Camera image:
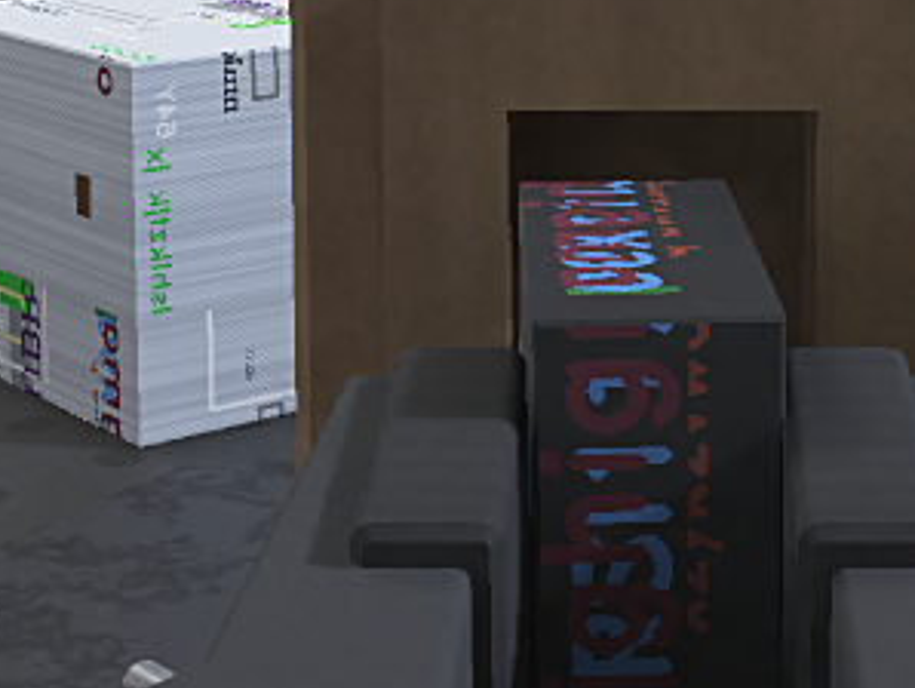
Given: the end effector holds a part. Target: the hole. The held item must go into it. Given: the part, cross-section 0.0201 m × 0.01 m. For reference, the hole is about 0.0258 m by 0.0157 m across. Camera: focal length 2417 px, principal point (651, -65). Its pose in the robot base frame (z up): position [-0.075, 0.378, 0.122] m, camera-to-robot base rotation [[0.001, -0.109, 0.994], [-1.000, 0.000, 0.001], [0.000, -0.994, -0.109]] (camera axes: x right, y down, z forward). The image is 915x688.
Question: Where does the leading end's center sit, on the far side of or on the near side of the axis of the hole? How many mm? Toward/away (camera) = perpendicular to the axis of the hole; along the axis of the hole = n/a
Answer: 0 mm
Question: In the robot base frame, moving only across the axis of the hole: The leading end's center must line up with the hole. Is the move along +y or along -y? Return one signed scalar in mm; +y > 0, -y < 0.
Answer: -2
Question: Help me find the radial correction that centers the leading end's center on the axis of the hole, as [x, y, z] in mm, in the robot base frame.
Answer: [0.0, -2.0, -0.3]
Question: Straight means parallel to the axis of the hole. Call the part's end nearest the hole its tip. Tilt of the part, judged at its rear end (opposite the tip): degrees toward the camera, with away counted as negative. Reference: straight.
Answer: -1.7°
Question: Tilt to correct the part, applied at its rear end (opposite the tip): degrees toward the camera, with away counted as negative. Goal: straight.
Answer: 1.7°
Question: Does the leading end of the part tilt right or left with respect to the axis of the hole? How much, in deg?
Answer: 4.5° left
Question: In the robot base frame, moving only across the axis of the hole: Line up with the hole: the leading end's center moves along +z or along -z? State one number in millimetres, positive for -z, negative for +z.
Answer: 0
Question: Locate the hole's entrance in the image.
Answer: (662, 359)
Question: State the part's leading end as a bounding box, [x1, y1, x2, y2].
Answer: [519, 178, 724, 578]
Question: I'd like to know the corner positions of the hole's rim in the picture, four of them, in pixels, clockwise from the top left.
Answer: (507, 110), (817, 110), (813, 603), (510, 603)
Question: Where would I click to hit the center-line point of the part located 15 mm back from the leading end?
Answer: (645, 492)
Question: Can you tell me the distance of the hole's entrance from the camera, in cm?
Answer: 12.5 cm
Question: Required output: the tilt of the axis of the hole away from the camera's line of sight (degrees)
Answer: 16.2
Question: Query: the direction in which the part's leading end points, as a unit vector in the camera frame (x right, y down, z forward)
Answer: [-0.08, -0.14, 0.99]
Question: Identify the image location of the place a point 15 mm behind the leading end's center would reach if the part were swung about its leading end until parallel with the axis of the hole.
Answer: (618, 482)
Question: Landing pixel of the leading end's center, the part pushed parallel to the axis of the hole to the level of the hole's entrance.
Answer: (623, 353)
